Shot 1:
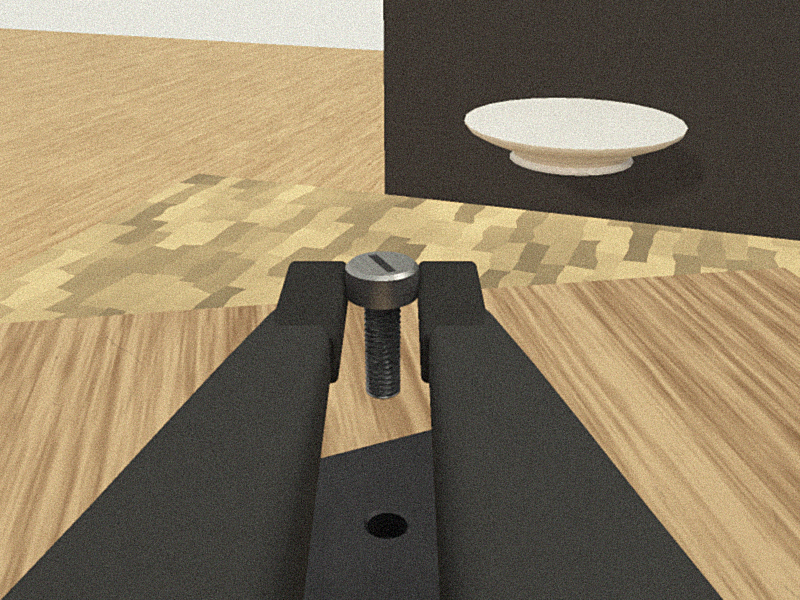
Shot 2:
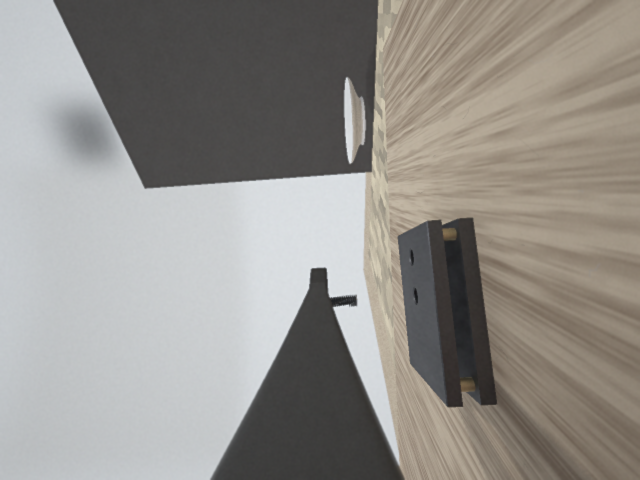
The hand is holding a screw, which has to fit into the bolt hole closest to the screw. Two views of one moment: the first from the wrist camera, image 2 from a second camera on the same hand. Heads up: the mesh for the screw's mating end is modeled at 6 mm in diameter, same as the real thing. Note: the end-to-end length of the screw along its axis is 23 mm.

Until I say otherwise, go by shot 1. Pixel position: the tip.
(383, 390)
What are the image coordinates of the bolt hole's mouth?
(387, 523)
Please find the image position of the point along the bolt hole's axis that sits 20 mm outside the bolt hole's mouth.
(386, 428)
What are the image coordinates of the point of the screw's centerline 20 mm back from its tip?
(382, 280)
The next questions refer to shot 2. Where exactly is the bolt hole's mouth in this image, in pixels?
(415, 295)
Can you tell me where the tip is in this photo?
(357, 300)
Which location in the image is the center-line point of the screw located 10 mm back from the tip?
(335, 301)
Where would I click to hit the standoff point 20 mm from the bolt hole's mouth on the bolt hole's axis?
(372, 298)
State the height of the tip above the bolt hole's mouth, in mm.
27.1 mm
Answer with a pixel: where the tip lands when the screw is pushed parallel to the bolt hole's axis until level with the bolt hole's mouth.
(415, 296)
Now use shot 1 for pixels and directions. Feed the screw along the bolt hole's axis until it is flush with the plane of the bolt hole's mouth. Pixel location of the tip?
(384, 522)
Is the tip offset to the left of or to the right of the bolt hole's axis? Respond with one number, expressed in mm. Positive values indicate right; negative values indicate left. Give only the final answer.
-0.5
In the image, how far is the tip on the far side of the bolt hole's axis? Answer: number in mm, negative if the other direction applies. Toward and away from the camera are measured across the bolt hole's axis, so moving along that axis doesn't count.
0.2
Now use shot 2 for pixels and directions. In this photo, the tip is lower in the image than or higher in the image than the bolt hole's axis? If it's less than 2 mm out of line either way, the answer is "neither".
neither
